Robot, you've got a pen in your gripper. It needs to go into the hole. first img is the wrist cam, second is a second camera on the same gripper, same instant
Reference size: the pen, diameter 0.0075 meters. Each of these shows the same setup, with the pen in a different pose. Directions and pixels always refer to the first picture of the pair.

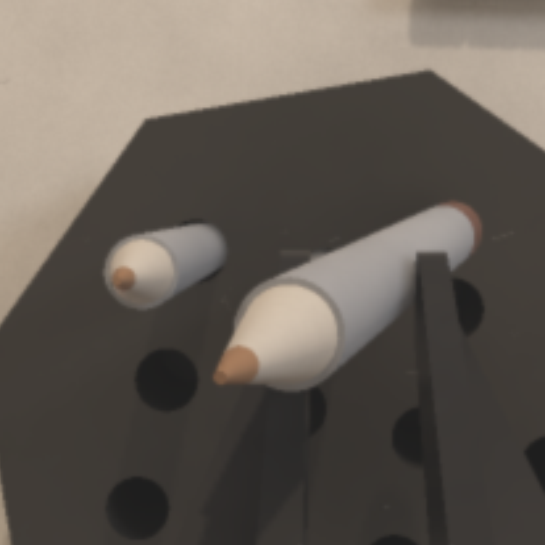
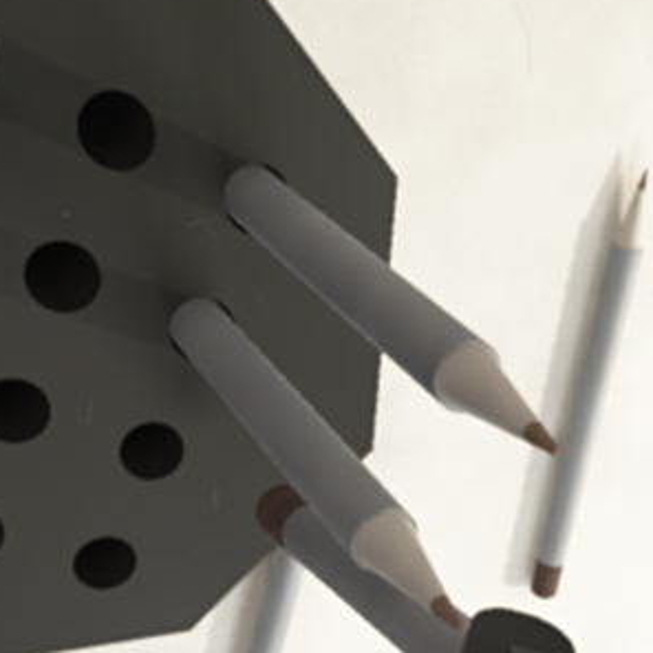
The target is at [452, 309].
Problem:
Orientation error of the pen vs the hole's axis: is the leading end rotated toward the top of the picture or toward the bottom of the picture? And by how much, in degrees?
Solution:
up, 3°
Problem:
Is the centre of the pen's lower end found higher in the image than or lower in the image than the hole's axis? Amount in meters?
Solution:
higher, 0.0115 m
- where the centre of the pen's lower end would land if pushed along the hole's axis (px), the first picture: [442, 227]
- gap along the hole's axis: 0.0186 m

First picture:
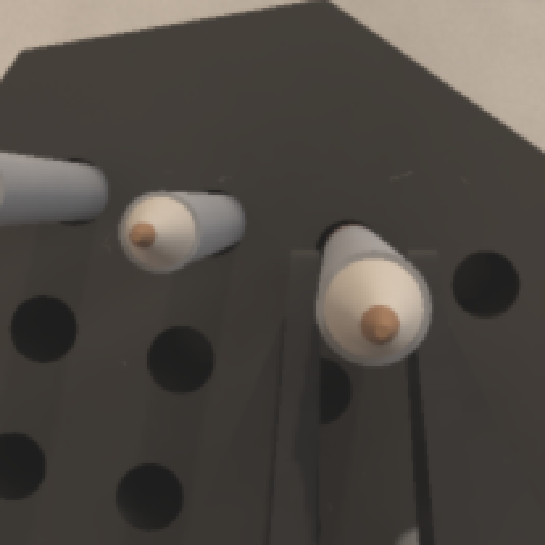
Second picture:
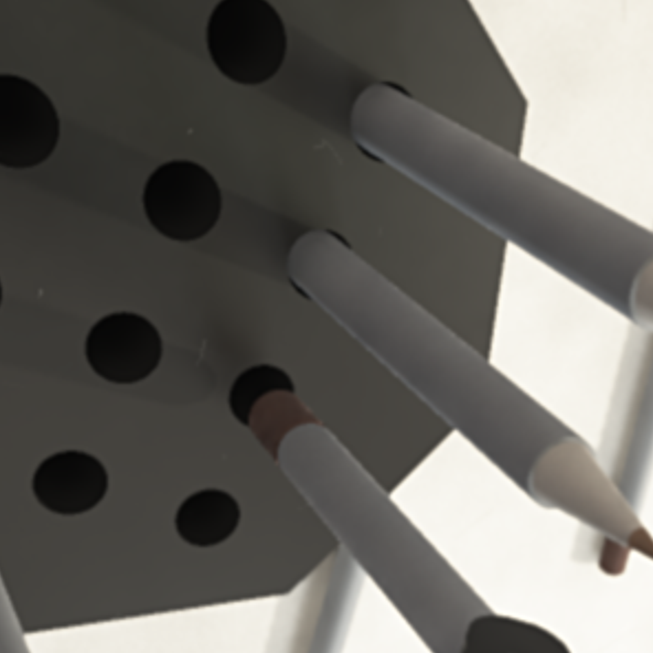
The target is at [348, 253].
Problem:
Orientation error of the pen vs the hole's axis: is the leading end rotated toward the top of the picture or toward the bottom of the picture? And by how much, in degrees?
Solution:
0°
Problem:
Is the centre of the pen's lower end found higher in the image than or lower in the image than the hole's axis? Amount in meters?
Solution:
higher, 0.0001 m
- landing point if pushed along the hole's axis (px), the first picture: [352, 252]
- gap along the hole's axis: 0.0045 m
